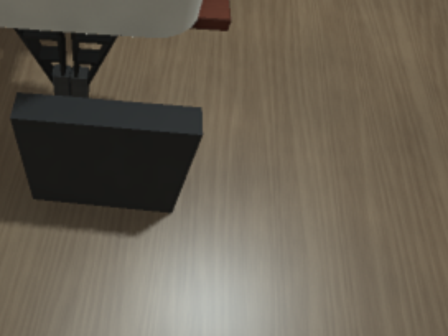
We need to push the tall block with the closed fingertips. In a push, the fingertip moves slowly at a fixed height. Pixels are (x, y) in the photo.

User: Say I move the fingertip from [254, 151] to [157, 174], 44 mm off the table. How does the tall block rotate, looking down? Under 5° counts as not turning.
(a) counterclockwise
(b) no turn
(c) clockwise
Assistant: c
